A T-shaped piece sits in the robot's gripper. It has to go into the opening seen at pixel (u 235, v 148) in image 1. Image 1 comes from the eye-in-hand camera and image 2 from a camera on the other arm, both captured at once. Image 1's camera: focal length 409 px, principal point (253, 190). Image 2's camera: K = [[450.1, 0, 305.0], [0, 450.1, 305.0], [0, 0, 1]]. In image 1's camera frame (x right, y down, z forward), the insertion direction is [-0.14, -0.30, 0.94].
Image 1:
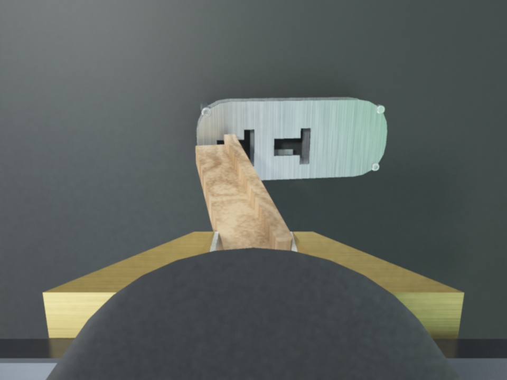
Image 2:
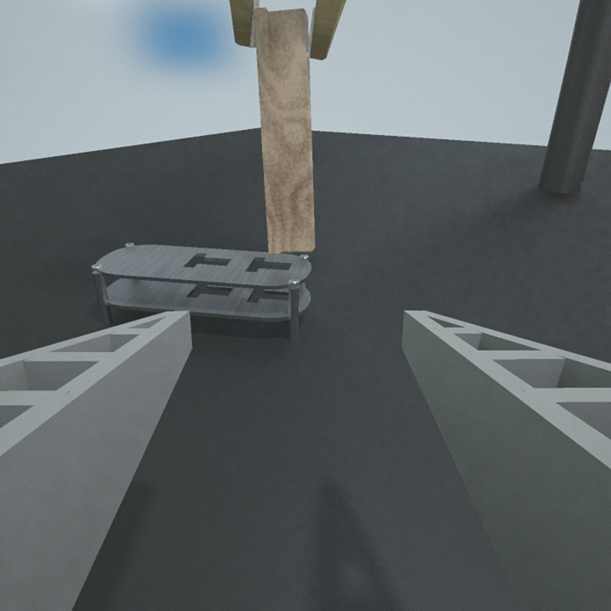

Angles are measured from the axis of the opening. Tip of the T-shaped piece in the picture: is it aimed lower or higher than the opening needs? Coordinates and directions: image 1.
higher
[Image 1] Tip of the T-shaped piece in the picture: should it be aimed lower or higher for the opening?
lower
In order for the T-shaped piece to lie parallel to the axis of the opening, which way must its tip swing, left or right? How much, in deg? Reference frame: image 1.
Right, 4.4 degrees
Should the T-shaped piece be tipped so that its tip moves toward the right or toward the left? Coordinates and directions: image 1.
Its tip should move toward the right.
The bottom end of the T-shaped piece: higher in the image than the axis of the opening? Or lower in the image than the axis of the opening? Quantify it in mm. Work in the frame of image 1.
Lower, 0.2 mm
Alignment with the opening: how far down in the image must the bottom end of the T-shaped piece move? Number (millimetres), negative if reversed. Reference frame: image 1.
-0.2
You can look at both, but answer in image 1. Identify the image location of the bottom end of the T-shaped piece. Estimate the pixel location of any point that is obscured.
(215, 153)
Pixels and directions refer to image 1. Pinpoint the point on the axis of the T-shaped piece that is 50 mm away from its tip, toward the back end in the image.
(230, 194)
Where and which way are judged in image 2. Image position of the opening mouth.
(270, 265)
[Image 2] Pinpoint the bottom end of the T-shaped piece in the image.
(293, 250)
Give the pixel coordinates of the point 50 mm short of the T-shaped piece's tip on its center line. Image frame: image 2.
(288, 144)
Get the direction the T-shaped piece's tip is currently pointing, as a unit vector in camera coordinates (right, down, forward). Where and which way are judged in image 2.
[0.04, 0.95, 0.30]
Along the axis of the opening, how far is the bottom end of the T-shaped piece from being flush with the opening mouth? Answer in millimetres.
8.6 mm
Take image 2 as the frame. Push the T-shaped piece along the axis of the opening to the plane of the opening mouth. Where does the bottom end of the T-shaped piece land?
(293, 266)
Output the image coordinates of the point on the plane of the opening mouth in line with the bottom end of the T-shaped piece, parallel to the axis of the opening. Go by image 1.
(214, 149)
